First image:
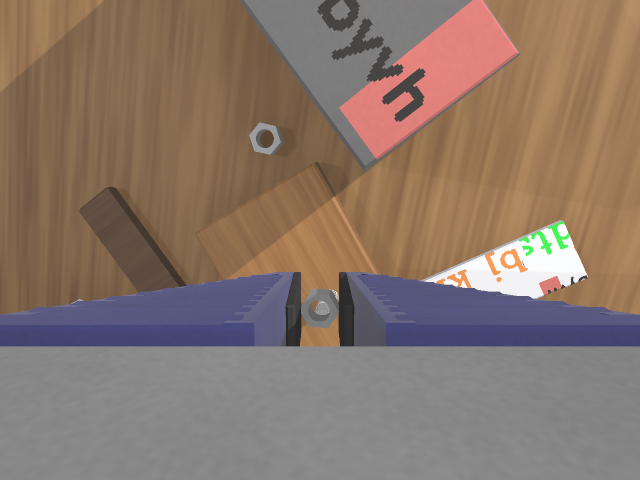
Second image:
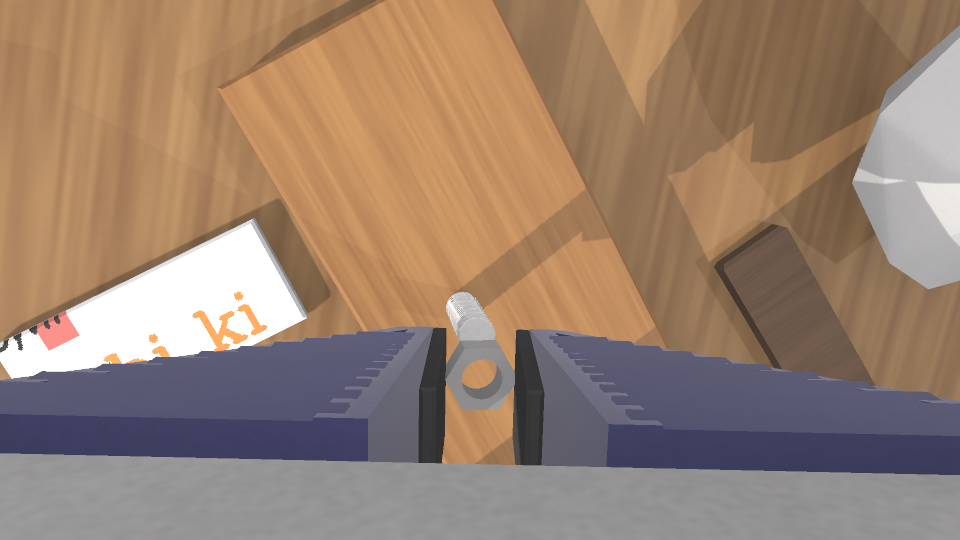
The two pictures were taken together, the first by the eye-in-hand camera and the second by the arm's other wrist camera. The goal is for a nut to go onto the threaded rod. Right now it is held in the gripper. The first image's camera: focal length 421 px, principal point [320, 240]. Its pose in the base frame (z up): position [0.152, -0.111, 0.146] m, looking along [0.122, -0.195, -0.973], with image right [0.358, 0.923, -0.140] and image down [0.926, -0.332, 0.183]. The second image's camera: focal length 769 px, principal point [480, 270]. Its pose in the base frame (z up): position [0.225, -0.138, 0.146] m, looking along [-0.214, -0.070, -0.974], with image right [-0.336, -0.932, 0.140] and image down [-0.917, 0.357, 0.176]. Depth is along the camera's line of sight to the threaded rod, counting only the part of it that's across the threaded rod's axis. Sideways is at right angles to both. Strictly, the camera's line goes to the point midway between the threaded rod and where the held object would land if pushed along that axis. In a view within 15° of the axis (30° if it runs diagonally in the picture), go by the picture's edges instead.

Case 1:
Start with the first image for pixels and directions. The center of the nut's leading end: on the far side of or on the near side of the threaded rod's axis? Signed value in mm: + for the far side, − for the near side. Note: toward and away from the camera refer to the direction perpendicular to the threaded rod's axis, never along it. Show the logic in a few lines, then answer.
The first image: leading end at [321, 304], threaded rod at [322, 318]
The second image: leading end at [477, 369], threaded rod at [477, 335]
Let g be the gap along the axis, d the offset away from the first image's camera, and s the offset to the right in the first image
s ≈ -1.6 mm
In the first image it looks -3.6 mm out along the axis: 0.38 g + 0.92 d + 0.02 s = -3.6
In the second image it looks 4.7 mm out along the axis: 0.29 g - 0.64 d - 0.71 s = 4.7
Solving: g = 2.0 mm, d = -4.7 mm
So: -4.7
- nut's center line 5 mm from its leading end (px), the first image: [319, 311]
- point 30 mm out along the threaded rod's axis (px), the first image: [304, 367]
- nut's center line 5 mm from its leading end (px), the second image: [481, 379]
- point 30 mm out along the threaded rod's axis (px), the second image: [511, 399]
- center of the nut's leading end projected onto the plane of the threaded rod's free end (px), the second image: [475, 365]
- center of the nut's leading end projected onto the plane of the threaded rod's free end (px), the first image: [322, 302]

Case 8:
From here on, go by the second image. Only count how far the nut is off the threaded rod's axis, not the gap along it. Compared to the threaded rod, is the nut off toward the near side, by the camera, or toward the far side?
Toward the far side, 4.4 mm.
